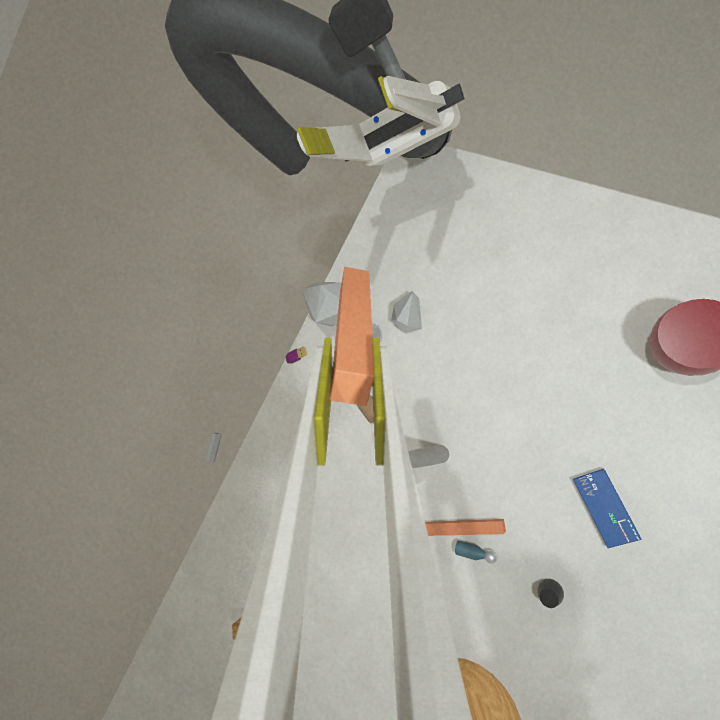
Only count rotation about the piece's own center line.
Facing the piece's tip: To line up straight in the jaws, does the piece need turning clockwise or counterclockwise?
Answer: clockwise
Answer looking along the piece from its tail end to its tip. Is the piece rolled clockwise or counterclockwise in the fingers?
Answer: clockwise
